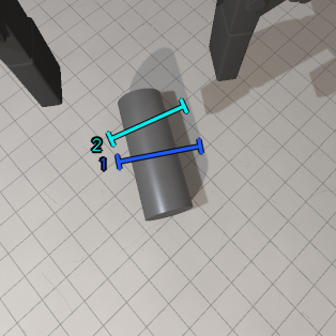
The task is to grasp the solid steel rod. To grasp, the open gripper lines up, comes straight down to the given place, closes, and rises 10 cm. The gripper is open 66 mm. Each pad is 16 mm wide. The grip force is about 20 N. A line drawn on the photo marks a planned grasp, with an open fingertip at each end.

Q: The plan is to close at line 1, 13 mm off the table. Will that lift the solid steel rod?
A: Yes
